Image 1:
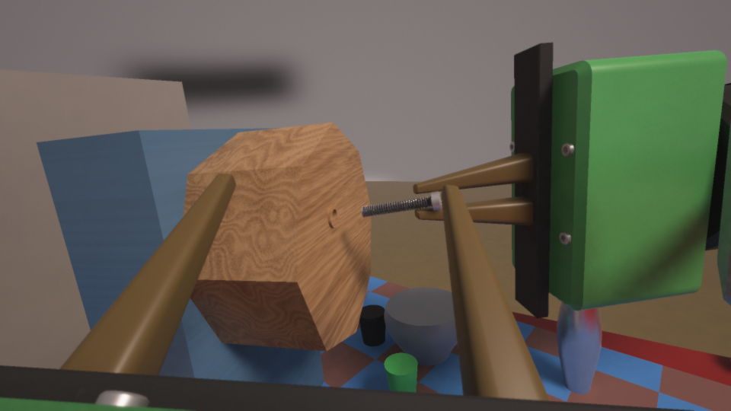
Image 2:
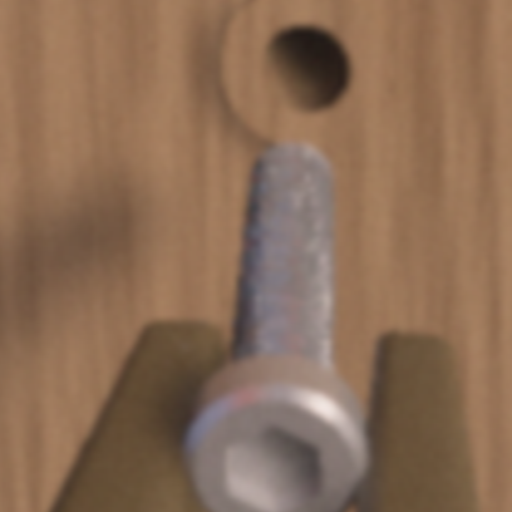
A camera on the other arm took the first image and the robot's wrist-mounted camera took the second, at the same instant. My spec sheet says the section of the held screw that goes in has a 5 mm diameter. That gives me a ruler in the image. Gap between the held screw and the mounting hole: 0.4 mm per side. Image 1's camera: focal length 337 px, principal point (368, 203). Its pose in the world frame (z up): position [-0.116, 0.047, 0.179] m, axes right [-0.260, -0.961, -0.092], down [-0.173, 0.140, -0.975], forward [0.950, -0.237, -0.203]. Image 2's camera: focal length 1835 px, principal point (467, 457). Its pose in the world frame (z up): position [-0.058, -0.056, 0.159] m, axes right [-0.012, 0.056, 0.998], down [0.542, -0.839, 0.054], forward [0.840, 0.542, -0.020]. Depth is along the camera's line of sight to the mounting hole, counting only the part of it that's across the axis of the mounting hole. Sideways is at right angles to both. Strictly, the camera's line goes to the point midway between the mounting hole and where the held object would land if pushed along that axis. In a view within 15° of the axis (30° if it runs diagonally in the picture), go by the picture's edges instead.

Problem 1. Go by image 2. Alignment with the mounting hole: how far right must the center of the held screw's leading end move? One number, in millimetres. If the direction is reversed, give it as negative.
-1.7
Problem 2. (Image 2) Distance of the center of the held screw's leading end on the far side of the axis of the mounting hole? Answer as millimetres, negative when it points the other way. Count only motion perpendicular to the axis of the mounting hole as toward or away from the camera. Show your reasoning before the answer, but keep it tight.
Image 2: leading end at (291, 181), mounting hole at (306, 68)
Image 1: leading end at (362, 211), mounting hole at (334, 215)
Let g be the gap along the axis, d the offset away from image 2's camera, and s the offset to the right in image 2
s ≈ 1.7 mm
In image 2 it looks 6.2 mm out along the axis: 0.3 g + 0.95 d - 0.02 s = 6.2
In image 1 it looks 12.1 mm out along the axis: 0.94 g + 0.35 d + 0.04 s = 12.1
Solving: g = 11.7 mm, d = 2.9 mm
Final answer: +2.9
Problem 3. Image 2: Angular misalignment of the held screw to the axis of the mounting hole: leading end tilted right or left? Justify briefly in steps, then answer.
Leading end at (291, 181)
30 mm back along its center line: (277, 431)
If it were straight, that would be at (202, 410)
The difference has a component of 76.6 px right
At about 23.04 px/mm, that's 76.6 / 23.04 = 3.3 mm
Its rear end leans asin(3.3 / 30) = 6° that way, so its leading end points left
Final answer: left
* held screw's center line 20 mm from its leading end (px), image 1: (408, 205)
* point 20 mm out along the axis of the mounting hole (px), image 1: (379, 214)
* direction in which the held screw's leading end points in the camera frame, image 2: [-0.06, -0.50, 0.87]
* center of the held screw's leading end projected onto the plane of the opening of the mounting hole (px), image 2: (314, 119)
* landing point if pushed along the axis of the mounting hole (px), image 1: (337, 212)
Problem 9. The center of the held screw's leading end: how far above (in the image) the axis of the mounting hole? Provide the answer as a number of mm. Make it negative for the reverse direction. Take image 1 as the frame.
+1.3
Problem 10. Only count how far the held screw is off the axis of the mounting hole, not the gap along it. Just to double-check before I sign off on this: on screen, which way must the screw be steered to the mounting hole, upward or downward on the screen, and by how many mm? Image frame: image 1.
Downward, 1.3 mm
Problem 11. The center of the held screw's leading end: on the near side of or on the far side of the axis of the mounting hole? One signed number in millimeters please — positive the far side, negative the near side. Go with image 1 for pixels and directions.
+3.1
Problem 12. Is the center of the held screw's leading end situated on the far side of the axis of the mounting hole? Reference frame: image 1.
yes
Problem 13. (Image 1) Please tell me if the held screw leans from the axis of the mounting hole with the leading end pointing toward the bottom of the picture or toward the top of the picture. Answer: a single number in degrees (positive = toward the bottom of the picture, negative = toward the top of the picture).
+6
